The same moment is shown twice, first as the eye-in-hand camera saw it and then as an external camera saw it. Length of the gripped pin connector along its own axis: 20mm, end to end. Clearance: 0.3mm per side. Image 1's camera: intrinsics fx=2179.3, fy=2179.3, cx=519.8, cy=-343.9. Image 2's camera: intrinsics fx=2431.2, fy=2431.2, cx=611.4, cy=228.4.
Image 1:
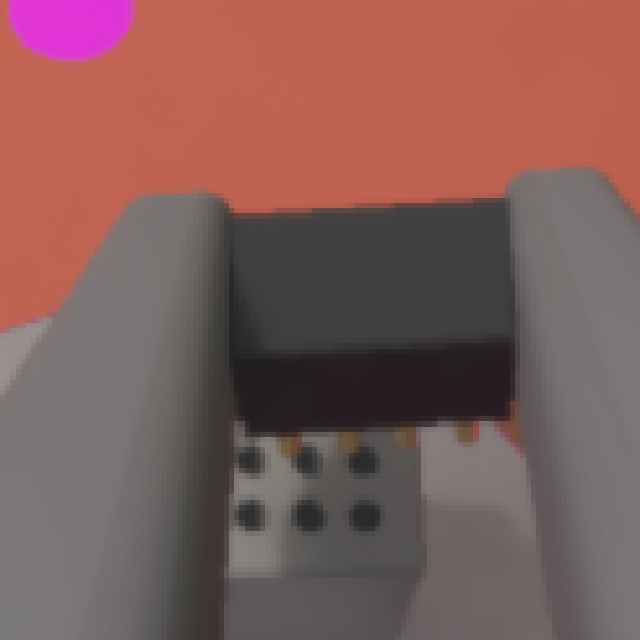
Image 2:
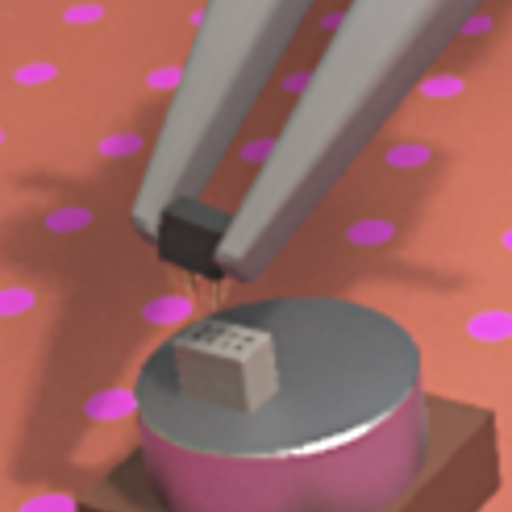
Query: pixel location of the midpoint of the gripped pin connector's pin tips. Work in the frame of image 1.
(377, 411)

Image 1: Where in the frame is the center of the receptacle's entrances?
(281, 486)

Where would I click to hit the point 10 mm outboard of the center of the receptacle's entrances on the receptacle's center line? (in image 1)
(301, 413)

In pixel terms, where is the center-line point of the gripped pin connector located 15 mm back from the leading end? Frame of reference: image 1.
(373, 311)

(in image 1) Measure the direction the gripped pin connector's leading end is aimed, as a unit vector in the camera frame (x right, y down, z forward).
[-0.03, 0.63, 0.77]

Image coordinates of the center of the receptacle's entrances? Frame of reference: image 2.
(221, 337)

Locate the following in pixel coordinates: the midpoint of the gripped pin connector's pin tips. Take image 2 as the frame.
(196, 295)

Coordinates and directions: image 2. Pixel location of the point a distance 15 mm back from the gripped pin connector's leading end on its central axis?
(200, 233)

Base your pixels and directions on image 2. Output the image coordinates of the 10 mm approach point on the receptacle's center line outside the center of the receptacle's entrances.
(215, 297)

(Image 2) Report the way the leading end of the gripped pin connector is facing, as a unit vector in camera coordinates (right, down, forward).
[-0.14, 0.86, 0.50]

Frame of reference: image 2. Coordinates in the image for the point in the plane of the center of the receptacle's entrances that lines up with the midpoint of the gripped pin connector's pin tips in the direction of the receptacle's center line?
(202, 333)

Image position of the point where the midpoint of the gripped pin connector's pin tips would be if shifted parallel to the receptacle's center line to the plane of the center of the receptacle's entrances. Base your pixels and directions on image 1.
(355, 480)

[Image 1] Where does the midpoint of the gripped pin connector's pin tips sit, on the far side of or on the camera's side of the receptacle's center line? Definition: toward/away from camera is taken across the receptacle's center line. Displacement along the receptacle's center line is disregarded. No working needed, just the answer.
Far side

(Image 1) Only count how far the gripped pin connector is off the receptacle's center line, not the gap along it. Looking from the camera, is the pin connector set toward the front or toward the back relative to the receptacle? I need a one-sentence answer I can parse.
It is set toward the back.

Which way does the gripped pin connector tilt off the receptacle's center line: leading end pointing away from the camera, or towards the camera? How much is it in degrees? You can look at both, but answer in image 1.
Away, 7.9 degrees

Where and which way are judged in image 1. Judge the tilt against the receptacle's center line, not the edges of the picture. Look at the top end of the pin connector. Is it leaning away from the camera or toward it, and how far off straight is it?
Toward the camera, 7.9 degrees

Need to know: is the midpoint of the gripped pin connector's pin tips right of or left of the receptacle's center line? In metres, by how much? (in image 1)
Right, 0.004 m

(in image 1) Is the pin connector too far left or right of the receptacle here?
right
